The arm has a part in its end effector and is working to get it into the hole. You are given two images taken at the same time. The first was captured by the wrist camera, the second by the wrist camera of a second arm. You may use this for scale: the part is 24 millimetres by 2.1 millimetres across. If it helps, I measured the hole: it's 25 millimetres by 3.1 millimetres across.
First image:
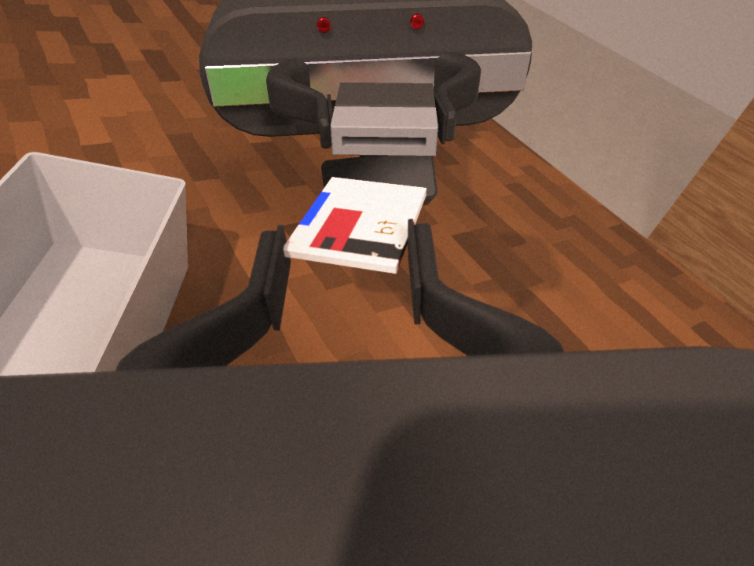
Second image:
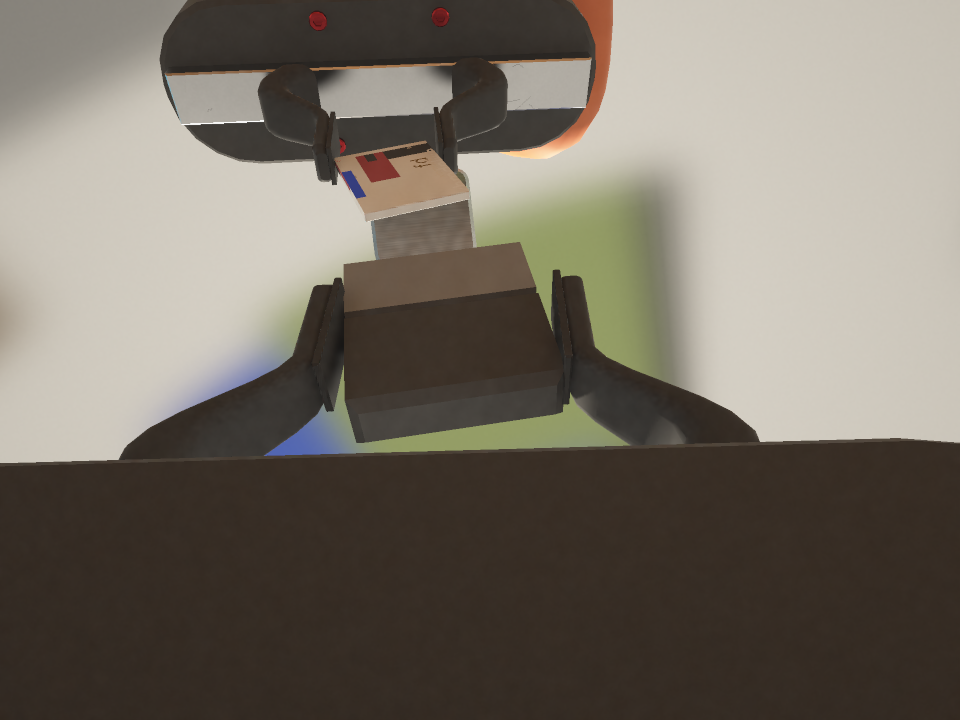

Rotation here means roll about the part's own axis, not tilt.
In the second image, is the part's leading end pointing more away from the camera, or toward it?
Toward
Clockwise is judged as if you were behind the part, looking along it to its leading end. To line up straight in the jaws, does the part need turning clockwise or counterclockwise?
Counterclockwise
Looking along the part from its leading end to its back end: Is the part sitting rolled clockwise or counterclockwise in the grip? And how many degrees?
Counterclockwise, 2°
